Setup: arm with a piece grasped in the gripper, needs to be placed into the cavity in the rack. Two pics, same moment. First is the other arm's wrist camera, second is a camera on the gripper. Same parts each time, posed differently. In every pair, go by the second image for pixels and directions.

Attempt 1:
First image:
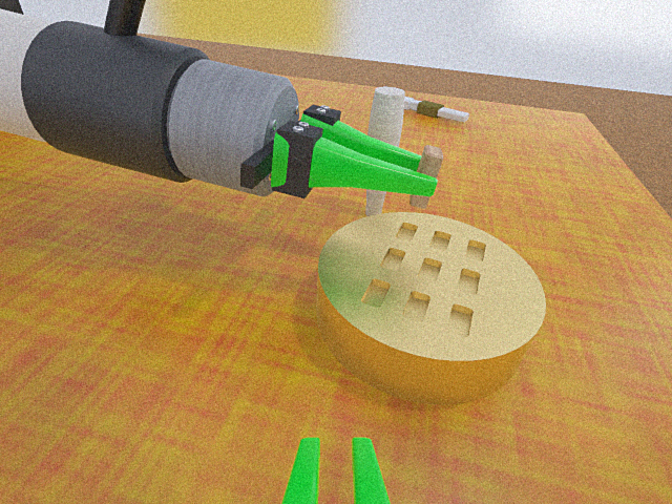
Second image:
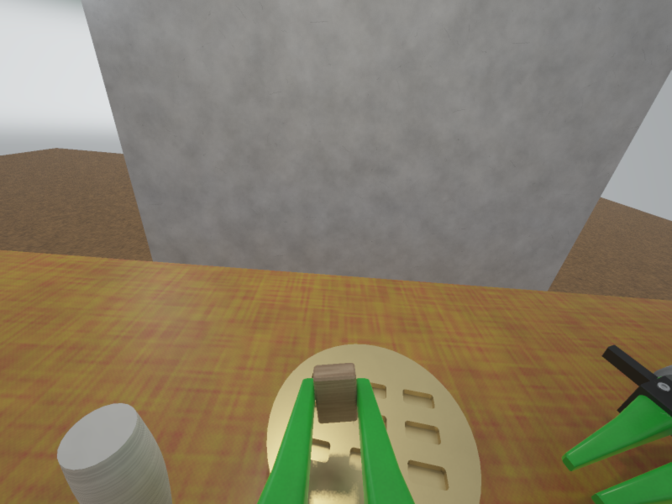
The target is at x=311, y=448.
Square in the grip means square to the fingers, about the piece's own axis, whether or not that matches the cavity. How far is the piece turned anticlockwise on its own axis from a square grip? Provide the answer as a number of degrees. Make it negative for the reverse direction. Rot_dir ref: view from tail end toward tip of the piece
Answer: 2
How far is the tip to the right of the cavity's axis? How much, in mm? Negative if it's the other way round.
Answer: 10.8
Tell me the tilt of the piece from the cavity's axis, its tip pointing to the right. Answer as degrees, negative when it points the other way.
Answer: 8
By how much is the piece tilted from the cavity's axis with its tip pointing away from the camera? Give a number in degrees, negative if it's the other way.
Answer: -5
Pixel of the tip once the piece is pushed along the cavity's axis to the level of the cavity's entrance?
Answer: x=333, y=444

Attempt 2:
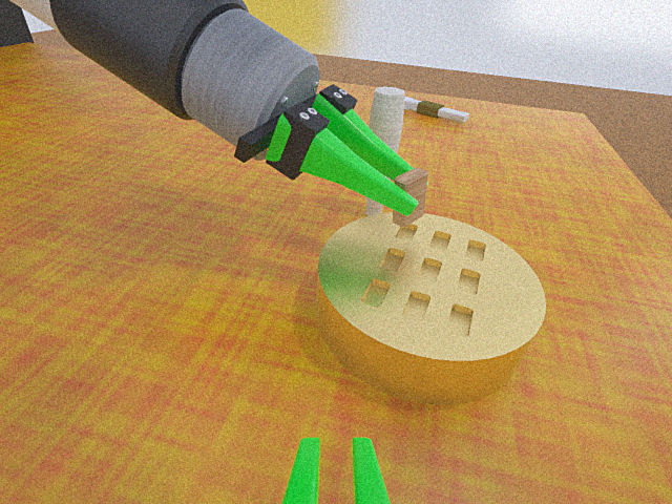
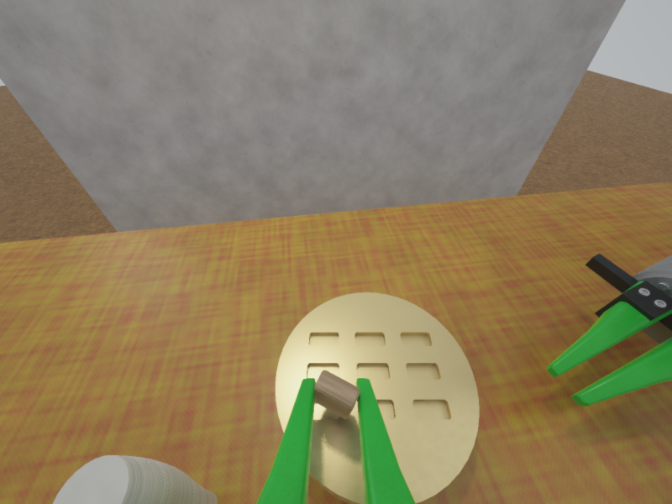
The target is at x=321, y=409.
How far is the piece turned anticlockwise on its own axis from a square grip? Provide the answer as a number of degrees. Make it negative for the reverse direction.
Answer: -26
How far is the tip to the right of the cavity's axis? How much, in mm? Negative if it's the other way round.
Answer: 6.4
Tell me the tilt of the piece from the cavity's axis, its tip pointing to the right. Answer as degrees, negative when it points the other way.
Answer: -3
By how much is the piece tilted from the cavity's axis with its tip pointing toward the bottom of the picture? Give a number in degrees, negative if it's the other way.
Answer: -5
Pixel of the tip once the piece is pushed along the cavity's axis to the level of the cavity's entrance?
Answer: x=334, y=408
